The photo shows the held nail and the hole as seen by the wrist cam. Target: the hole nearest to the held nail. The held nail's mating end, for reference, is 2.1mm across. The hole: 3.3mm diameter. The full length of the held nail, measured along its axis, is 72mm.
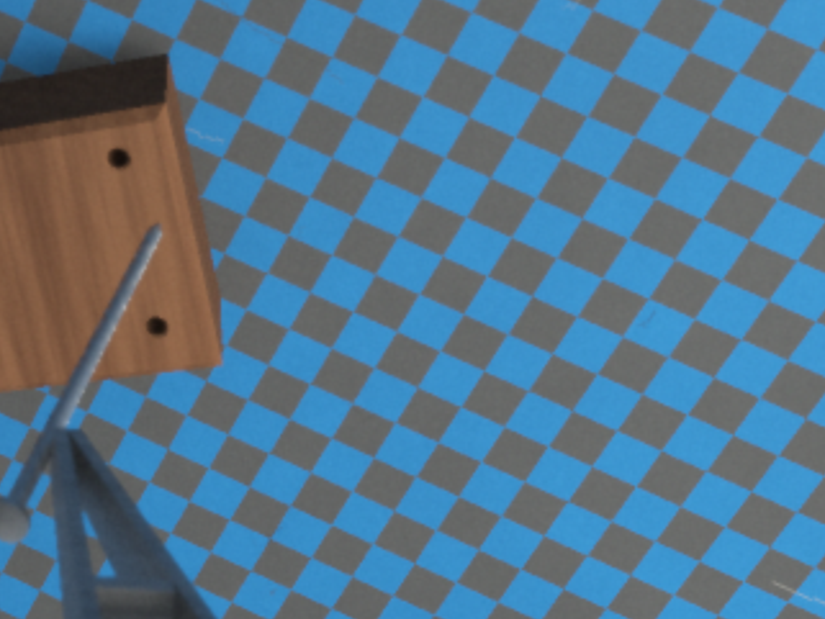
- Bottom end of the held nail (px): (159, 223)
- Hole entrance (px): (117, 159)
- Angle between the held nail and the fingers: 20°
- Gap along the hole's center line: 20 mm
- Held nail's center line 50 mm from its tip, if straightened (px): (149, 413)
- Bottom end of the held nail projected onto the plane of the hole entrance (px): (161, 168)
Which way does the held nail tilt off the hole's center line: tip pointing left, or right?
Right
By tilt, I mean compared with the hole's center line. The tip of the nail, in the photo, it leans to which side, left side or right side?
right
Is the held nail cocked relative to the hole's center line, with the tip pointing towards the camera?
Yes
